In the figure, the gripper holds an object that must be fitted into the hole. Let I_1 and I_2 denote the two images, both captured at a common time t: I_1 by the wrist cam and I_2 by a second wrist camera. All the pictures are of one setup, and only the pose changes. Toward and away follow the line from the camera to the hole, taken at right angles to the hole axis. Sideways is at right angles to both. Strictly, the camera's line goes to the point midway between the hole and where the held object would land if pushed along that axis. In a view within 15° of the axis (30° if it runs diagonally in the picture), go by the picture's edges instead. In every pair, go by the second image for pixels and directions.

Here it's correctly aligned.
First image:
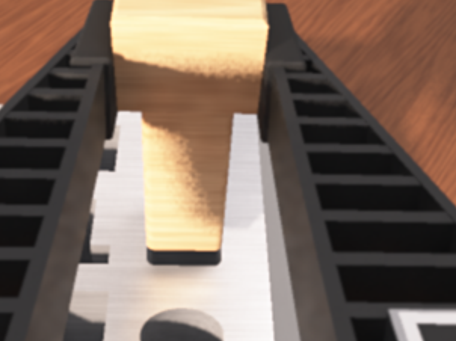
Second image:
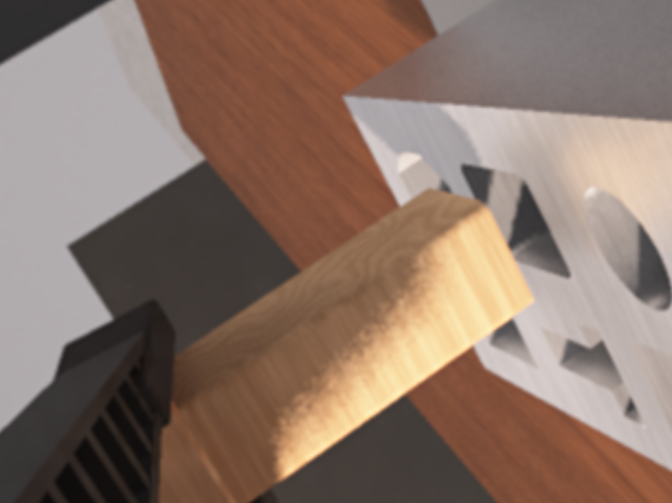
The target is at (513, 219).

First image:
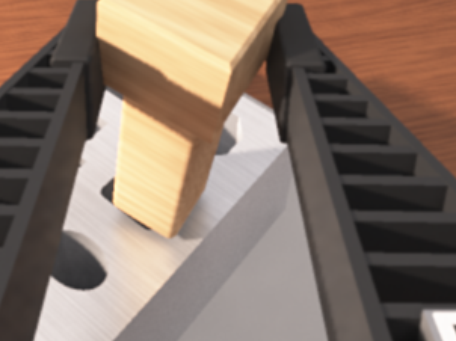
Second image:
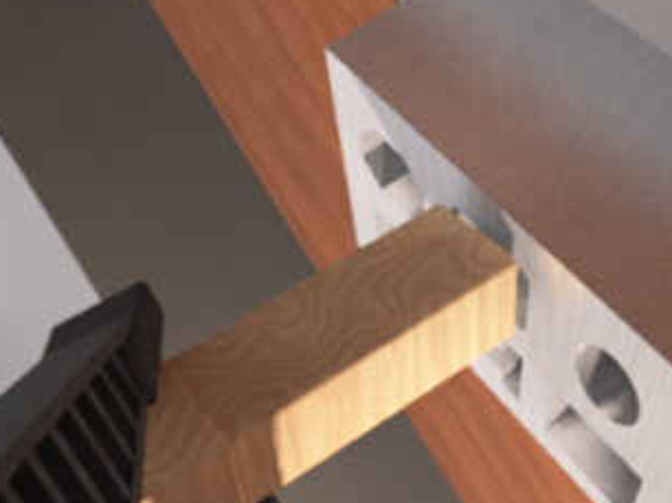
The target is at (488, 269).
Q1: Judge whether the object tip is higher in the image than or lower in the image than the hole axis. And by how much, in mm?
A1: higher, 1.6 mm

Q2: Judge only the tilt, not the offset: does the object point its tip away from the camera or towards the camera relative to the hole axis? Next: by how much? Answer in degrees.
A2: away, 9 degrees

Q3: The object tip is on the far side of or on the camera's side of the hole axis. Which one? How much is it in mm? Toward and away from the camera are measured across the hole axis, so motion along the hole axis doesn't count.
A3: camera's side, 6.3 mm
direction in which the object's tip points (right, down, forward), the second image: [0.84, -0.44, 0.31]

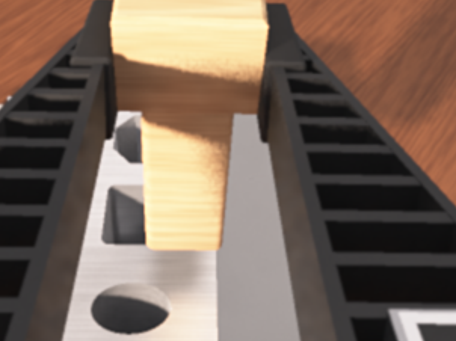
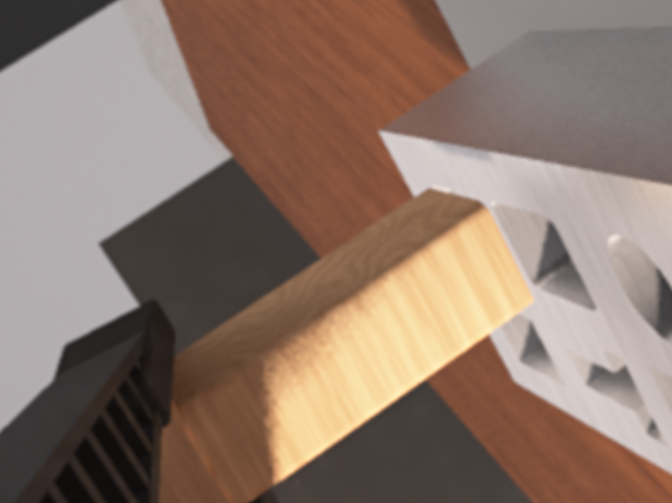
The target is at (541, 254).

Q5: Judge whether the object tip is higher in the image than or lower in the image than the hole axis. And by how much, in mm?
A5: higher, 8.4 mm

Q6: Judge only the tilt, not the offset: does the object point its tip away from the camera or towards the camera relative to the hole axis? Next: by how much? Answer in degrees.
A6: away, 2 degrees

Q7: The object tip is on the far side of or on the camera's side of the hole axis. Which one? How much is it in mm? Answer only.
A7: camera's side, 16.4 mm
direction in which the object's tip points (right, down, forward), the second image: [0.83, -0.52, 0.17]

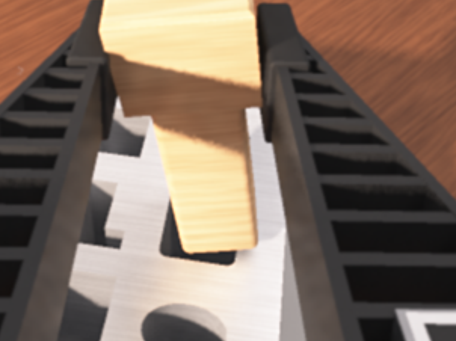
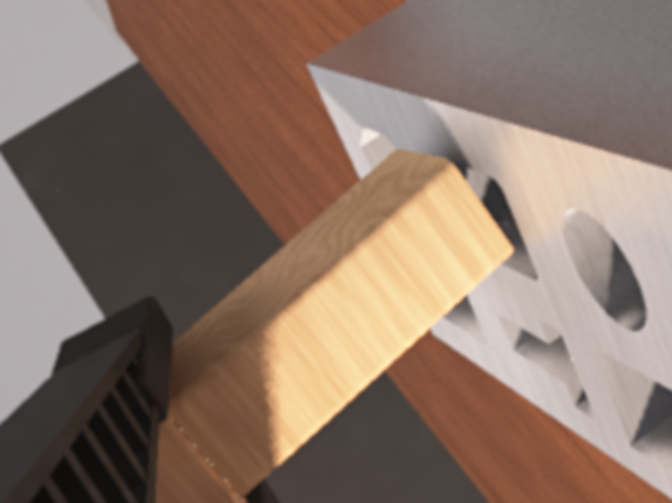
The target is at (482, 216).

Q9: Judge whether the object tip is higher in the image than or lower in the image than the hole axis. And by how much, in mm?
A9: higher, 5.5 mm

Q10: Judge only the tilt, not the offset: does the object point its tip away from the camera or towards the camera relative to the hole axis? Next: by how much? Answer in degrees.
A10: towards, 4 degrees
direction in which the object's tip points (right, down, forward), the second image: [0.76, -0.64, 0.13]
